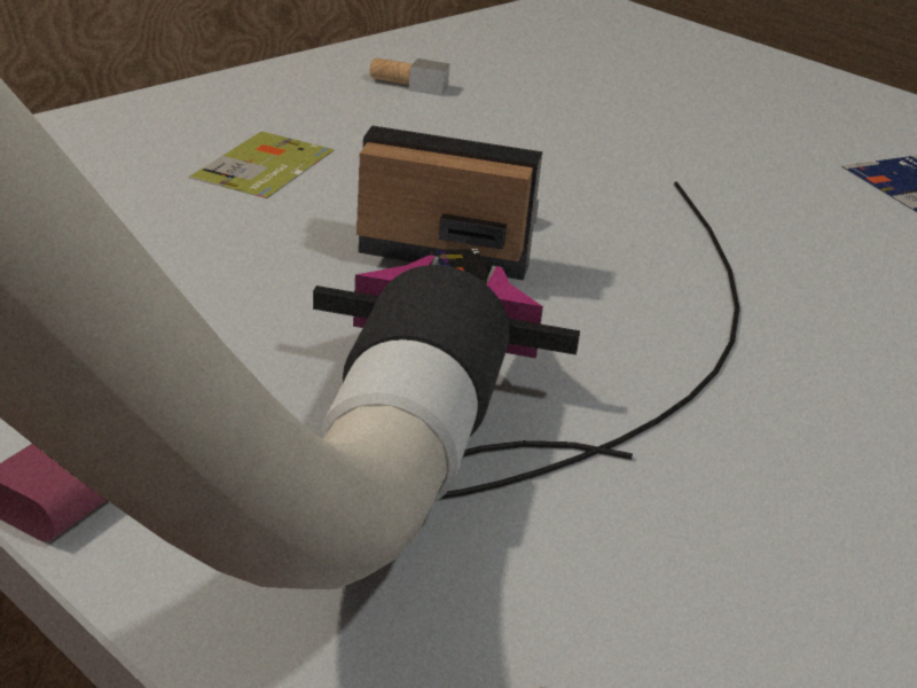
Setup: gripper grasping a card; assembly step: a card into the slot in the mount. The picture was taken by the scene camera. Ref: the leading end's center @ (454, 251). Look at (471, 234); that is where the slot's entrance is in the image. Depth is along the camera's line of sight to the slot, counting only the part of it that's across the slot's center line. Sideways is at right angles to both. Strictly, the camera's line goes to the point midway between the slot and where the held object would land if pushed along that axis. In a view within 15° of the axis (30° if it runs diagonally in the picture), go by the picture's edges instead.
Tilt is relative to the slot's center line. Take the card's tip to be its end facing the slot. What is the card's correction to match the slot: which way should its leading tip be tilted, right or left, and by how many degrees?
Right, 22 degrees
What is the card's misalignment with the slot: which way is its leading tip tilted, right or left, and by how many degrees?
Left, 22 degrees
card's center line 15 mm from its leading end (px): (460, 265)
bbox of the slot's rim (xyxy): [447, 228, 494, 240]
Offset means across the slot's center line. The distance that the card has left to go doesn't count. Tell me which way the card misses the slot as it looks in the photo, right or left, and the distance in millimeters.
Left, 4.5 millimeters
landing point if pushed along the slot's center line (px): (462, 233)
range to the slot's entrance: 65.4 cm
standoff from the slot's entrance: 21.0 mm
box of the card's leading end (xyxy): [430, 248, 477, 253]
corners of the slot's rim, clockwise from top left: (448, 228), (494, 235), (494, 240), (447, 233)
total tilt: 23°
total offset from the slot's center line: 4.8 mm
